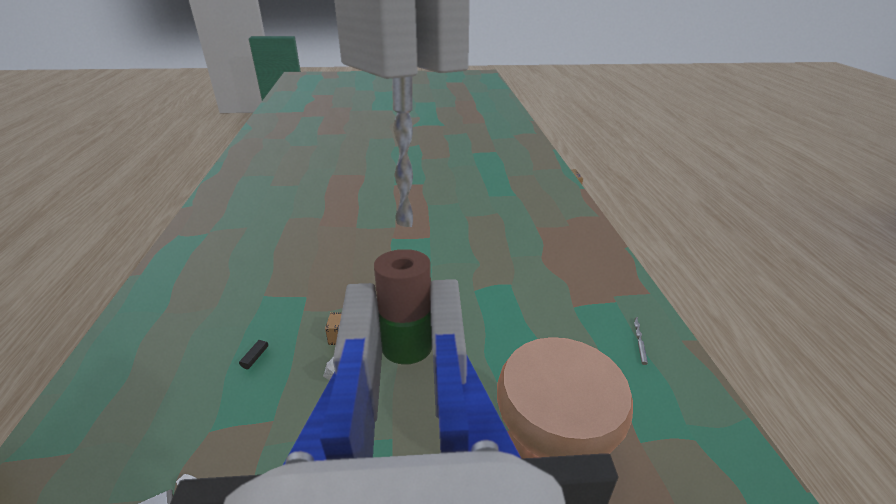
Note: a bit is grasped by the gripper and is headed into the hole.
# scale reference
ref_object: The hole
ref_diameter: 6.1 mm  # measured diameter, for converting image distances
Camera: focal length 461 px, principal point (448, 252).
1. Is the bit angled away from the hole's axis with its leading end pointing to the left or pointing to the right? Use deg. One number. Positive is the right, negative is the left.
-2

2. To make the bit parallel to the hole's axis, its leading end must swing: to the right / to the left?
Right

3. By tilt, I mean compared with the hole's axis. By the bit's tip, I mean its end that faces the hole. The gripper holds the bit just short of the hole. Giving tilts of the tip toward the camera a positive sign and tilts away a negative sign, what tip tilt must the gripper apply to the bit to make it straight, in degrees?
-2°

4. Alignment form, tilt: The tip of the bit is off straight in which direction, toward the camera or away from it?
The tip is off straight by 2° toward the camera.

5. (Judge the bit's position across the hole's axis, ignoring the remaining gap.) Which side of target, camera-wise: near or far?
Far.

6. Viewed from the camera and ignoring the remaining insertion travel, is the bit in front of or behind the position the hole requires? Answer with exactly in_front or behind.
behind

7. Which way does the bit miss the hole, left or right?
right

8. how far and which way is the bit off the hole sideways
1.3 mm right
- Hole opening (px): (402, 263)
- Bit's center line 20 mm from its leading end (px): (403, 155)
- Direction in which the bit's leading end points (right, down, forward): [-0.03, 0.88, 0.47]
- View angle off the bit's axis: 65 degrees

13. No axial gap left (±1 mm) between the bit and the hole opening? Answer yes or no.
No
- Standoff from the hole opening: 10.3 mm
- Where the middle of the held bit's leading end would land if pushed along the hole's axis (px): (406, 256)
